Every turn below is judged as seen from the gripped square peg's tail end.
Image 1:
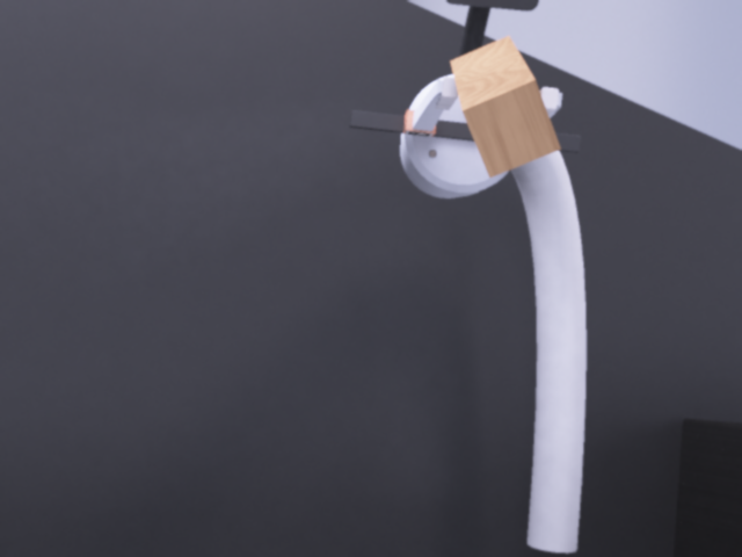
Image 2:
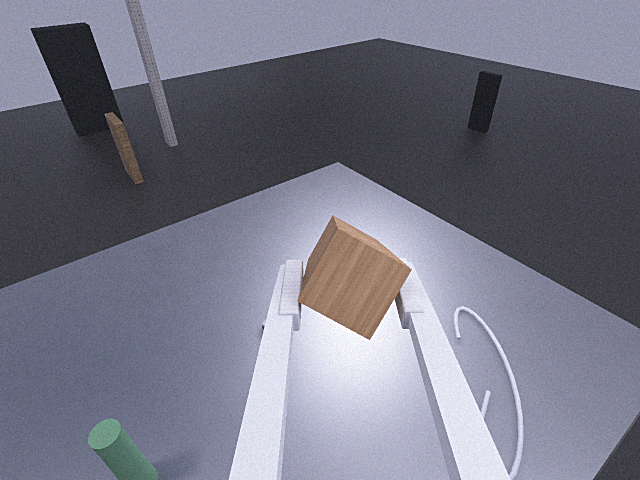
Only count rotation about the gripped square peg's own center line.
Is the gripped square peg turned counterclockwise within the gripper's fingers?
No
